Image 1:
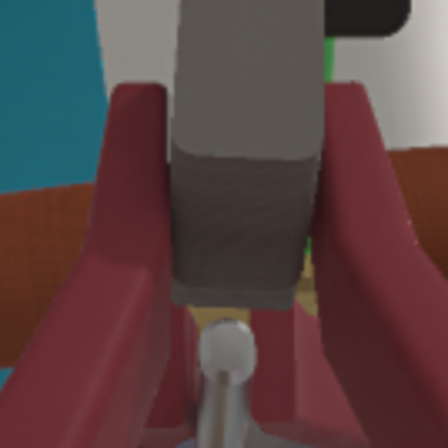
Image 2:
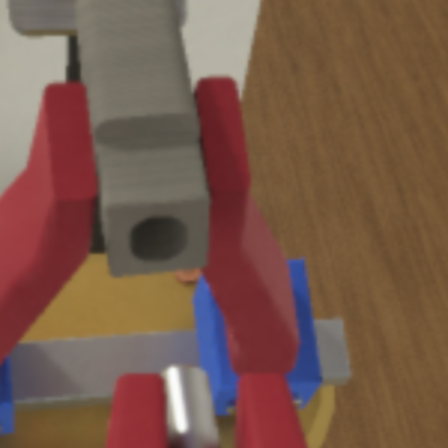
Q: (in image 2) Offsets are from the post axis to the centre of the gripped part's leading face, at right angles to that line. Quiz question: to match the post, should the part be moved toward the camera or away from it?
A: Away from it

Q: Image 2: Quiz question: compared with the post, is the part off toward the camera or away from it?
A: Toward it

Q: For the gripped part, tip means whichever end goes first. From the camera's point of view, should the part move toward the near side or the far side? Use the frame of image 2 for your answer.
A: Toward the far side.
